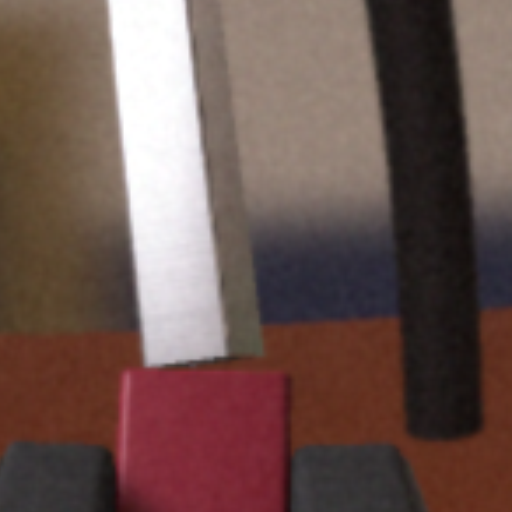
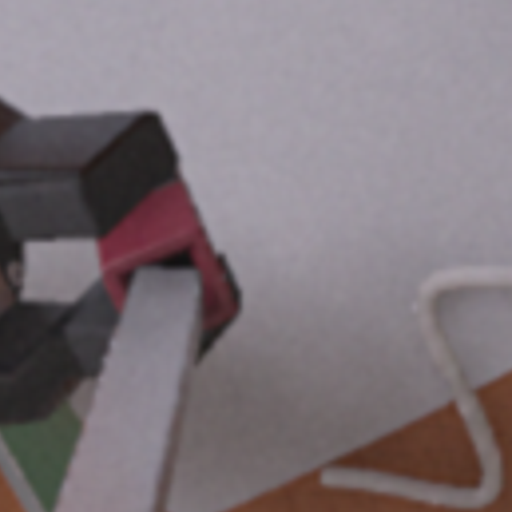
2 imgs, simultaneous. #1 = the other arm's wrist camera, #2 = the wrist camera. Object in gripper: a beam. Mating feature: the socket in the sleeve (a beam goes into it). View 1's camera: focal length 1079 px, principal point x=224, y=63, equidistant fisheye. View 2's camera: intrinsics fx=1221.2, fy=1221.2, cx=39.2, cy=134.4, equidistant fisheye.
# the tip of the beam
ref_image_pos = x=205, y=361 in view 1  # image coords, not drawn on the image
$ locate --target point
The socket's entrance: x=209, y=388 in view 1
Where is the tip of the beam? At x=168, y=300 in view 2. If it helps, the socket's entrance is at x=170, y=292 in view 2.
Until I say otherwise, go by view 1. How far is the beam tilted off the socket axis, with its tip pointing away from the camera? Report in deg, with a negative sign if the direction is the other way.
10
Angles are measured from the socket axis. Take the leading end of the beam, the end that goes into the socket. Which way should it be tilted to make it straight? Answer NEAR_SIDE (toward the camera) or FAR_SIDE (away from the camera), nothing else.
NEAR_SIDE
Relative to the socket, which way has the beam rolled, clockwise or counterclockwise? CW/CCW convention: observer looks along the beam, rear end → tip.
Clockwise
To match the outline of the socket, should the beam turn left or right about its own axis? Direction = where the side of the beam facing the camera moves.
Right
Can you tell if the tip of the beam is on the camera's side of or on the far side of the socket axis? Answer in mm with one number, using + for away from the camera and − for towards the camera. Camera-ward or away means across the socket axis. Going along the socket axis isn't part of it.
-0.5
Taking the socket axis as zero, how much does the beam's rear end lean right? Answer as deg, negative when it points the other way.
-8
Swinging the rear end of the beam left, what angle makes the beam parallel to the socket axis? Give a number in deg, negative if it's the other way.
-8
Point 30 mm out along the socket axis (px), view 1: x=216, y=131
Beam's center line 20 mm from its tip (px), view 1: x=184, y=178
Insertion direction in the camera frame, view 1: [-0.02, 0.87, -0.49]
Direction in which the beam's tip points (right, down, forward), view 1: [0.12, 0.94, -0.32]
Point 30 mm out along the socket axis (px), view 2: x=199, y=395
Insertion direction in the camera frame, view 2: [-0.03, -0.33, 0.94]
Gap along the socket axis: 2.8 mm
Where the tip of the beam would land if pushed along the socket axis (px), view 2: x=166, y=291
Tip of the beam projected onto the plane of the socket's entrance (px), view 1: x=204, y=387
